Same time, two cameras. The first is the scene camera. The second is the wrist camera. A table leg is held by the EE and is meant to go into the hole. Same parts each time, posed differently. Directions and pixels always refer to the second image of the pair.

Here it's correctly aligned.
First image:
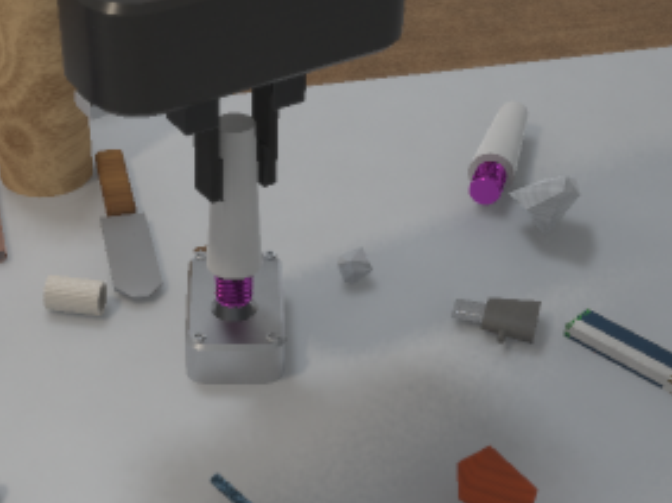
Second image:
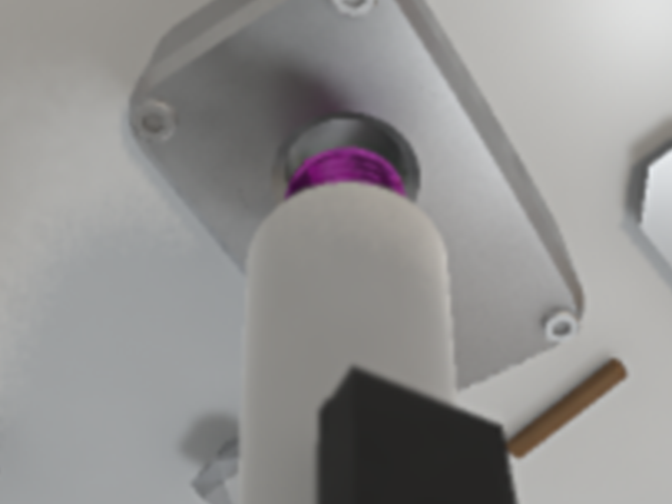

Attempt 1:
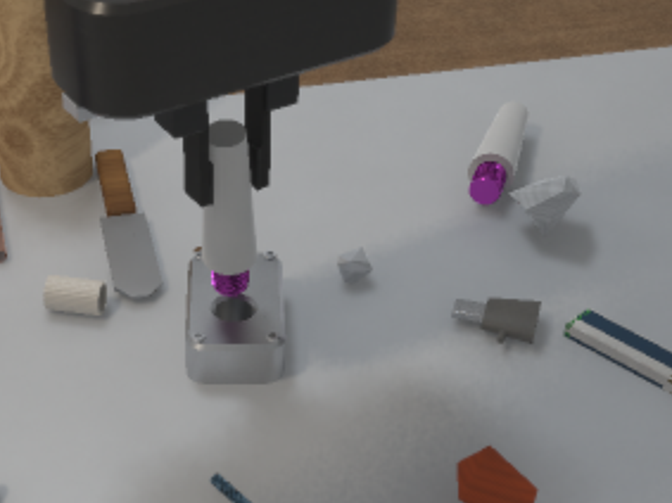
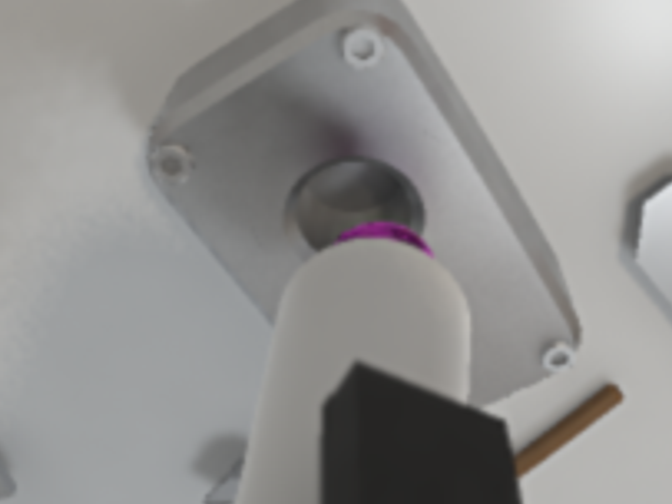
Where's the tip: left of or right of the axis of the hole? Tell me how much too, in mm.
right, 3.5 mm
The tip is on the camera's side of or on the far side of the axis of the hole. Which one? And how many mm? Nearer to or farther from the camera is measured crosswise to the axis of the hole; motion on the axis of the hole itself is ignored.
far side, 3.2 mm

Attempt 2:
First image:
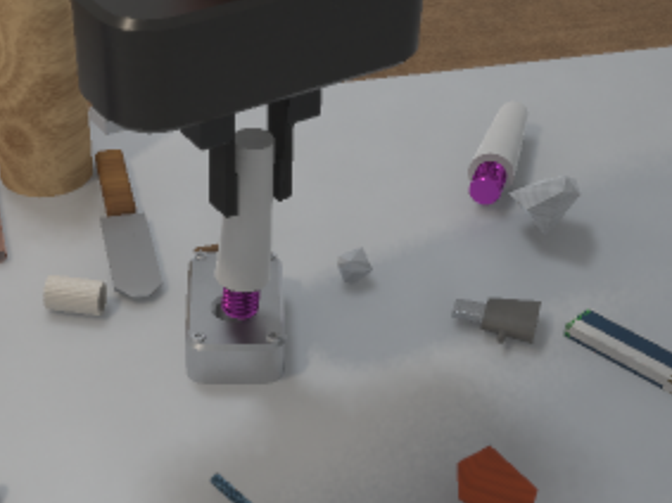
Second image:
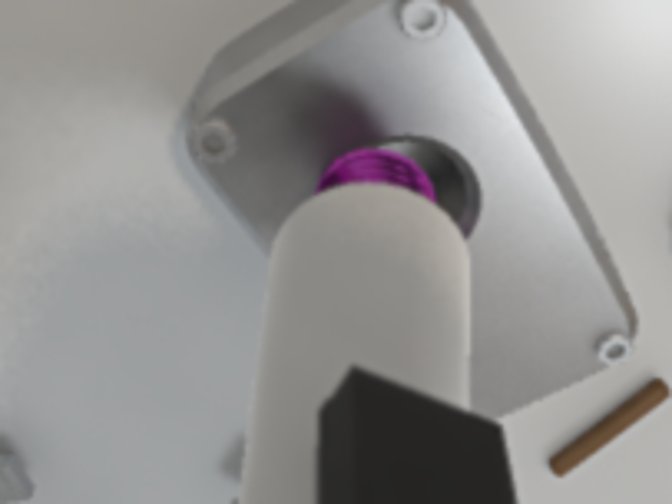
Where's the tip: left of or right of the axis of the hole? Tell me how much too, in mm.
left, 4.1 mm
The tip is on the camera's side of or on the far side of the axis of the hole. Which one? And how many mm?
camera's side, 2.4 mm
